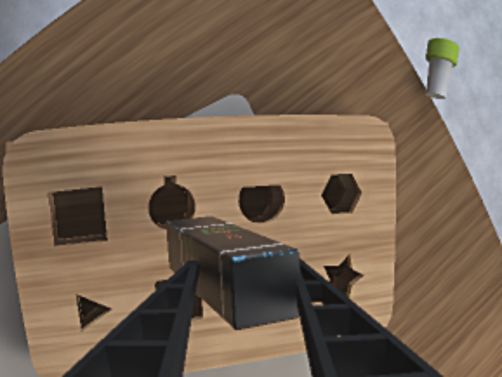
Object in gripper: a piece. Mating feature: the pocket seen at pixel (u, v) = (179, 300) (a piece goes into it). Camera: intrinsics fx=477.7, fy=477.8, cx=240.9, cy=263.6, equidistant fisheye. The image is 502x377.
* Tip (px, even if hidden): (191, 242)
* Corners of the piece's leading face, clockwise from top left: (166, 222), (212, 217), (214, 262), (170, 268)
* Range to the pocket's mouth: 25.2 cm
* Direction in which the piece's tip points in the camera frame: [-0.37, -0.21, 0.90]
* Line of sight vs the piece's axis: 19 degrees

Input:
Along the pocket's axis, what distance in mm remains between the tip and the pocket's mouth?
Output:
Hard to tell from this far: probably 13 to 39 mm. A closer look would help.
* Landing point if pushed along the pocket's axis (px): (180, 231)

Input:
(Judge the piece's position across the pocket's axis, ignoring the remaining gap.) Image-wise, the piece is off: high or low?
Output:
High

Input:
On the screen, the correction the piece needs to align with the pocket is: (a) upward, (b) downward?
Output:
(b) downward

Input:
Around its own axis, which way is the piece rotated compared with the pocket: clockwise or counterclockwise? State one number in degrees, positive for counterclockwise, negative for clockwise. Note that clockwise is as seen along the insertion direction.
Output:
0

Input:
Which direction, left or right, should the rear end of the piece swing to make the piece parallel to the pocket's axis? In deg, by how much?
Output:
Left, 6 degrees

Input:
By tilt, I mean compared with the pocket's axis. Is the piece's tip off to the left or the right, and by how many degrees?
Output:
The left, 6°
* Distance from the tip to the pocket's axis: 36.7 mm
